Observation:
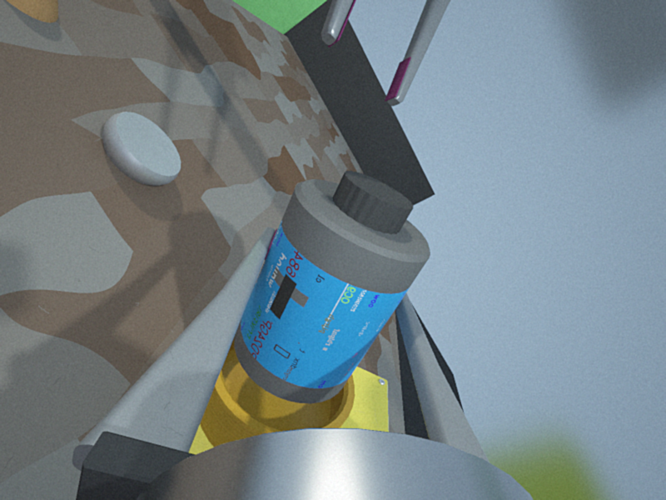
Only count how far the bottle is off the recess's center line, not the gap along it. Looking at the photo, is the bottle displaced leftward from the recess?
Yes
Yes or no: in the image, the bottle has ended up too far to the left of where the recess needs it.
Yes
